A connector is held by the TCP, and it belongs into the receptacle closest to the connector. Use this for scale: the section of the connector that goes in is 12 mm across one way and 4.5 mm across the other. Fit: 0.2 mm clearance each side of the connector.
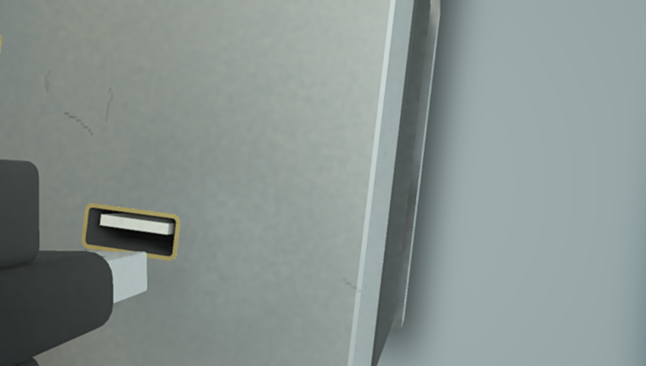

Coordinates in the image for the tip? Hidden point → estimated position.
(99, 270)
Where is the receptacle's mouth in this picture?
(130, 231)
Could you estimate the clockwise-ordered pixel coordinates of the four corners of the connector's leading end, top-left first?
(52, 250), (147, 251), (147, 291), (52, 288)
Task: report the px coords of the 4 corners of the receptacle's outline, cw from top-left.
(89, 206), (176, 218), (172, 257), (84, 244)
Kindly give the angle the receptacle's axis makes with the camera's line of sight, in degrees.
29°
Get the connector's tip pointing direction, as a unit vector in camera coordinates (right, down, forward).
[0.17, 0.00, 0.99]
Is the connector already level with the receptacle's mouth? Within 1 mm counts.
No
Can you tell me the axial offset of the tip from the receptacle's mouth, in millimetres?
8.2 mm
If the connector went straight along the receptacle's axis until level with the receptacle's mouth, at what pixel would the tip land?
(134, 262)
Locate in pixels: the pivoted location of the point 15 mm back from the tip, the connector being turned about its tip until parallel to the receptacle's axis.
(8, 290)
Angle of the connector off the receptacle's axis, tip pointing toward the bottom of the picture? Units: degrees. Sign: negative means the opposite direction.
-1
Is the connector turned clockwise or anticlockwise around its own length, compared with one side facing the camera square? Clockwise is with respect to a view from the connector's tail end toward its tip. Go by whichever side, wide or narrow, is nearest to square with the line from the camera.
Clockwise
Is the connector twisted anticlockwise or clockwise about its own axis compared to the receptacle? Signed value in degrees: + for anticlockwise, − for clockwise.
7
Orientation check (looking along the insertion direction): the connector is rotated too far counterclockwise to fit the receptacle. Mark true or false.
True
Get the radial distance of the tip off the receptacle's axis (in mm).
4.1 mm
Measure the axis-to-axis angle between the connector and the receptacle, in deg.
2°
